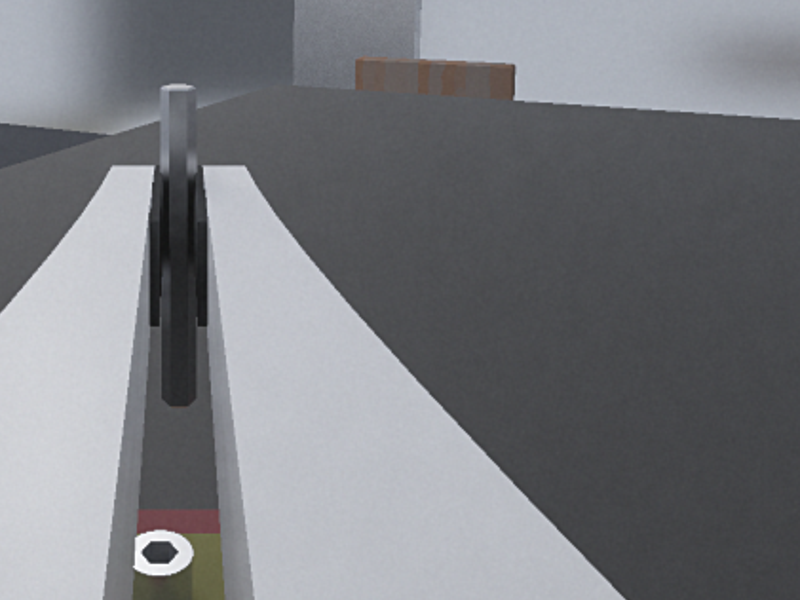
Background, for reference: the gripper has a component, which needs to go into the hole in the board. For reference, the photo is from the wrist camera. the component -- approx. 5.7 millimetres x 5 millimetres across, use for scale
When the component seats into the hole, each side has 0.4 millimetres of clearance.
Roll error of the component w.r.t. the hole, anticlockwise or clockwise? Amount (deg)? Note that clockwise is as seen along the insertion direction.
0°
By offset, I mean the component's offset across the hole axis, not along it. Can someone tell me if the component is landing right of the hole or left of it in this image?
It's landing right of it.
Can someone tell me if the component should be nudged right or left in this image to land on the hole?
It should be nudged left.
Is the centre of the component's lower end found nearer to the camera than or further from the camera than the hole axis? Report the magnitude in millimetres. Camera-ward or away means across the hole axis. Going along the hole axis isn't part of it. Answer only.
Further, 0.9 mm
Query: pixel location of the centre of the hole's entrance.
(159, 552)
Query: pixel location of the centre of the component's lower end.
(179, 400)
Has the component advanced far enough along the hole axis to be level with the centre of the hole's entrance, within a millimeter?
No
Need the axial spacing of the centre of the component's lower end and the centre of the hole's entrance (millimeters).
26.2 mm
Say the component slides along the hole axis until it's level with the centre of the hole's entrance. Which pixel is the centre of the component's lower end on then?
(179, 548)
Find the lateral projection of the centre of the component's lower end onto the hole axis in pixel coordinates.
(159, 403)
